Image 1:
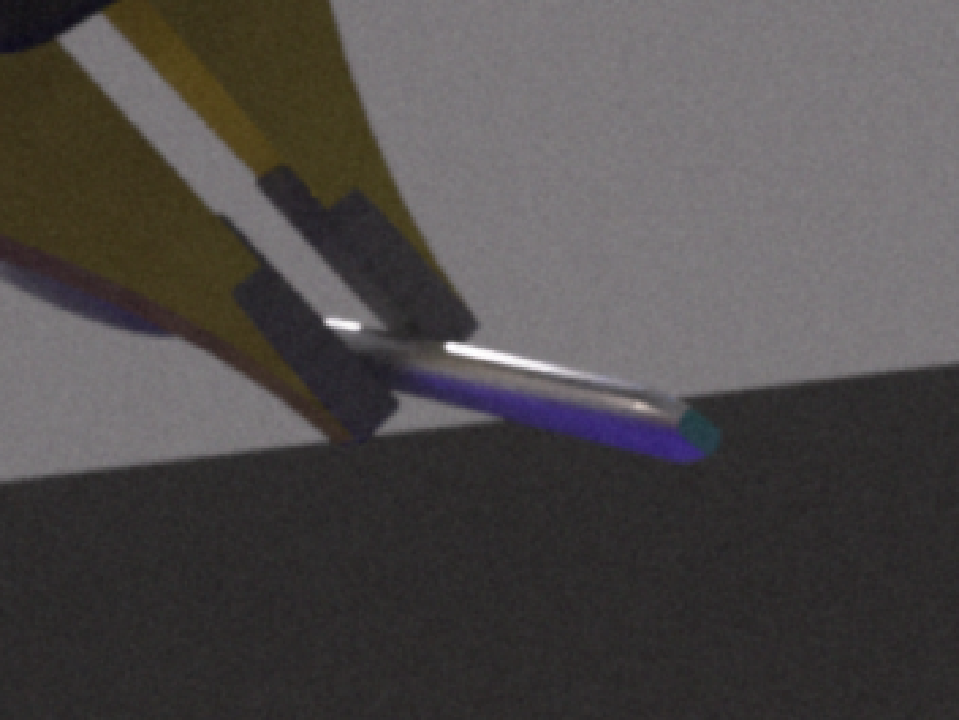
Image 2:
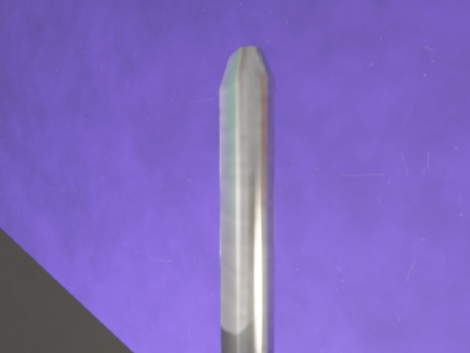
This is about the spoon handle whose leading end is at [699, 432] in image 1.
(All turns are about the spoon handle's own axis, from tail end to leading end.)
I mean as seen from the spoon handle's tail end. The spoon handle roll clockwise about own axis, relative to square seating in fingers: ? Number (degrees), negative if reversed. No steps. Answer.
21.6
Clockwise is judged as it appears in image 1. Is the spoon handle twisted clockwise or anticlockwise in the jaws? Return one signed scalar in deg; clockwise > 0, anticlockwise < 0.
-21.6
